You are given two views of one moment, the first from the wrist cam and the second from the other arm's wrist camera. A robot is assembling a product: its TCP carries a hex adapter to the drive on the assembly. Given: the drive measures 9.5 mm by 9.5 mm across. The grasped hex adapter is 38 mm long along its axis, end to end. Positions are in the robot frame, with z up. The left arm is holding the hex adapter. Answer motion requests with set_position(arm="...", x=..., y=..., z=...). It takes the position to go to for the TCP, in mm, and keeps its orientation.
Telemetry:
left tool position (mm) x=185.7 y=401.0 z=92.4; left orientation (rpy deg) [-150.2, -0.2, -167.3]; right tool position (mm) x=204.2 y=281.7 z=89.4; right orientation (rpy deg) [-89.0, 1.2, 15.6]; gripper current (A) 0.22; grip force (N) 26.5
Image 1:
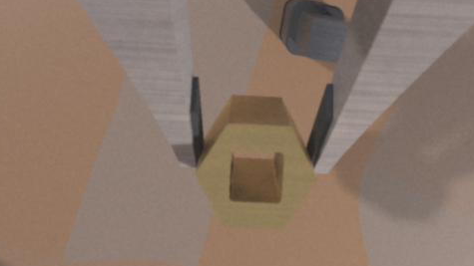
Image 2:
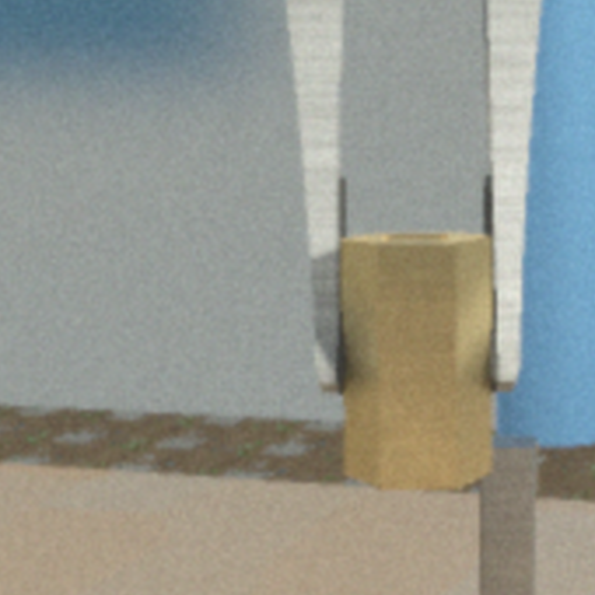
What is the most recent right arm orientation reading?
[-89.0, 1.2, 15.6]
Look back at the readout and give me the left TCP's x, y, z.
x=185.7 y=401.0 z=92.4
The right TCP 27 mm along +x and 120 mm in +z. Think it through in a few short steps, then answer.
Now at x=204.2 y=281.7 z=89.4
Move by x=27.0 y=0.0 z=120.0
x: 204.2 + 27.0 = 231.2
y: 281.7 + 0.0 = 281.7
z: 89.4 + 120.0 = 209.4
Answer: set_position(arm="right", x=231.2, y=281.7, z=209.4)
